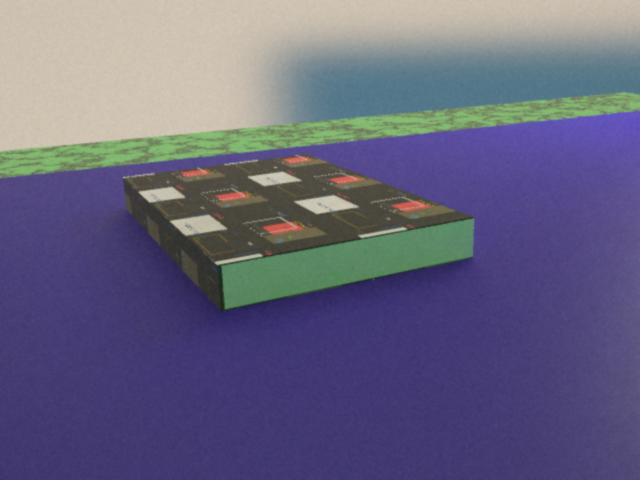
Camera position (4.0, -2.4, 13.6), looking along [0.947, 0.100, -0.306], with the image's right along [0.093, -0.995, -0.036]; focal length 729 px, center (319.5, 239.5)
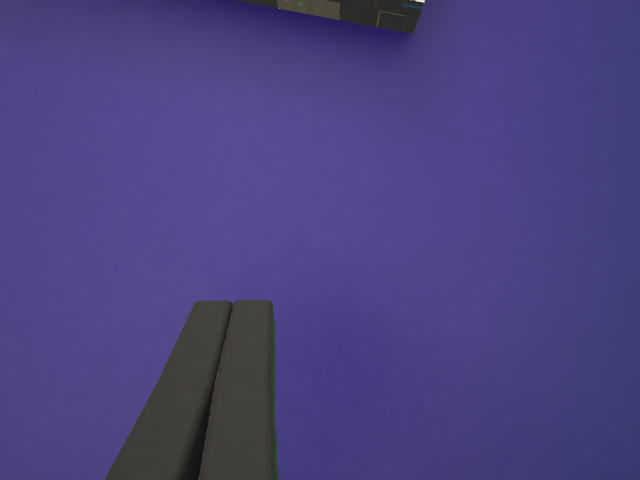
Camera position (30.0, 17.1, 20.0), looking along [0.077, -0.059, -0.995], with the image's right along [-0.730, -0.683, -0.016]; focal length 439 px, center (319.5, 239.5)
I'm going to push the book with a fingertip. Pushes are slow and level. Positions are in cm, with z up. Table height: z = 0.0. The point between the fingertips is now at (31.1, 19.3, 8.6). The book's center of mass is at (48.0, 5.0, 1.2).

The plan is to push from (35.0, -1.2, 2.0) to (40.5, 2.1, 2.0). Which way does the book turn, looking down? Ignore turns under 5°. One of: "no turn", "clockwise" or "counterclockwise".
no turn
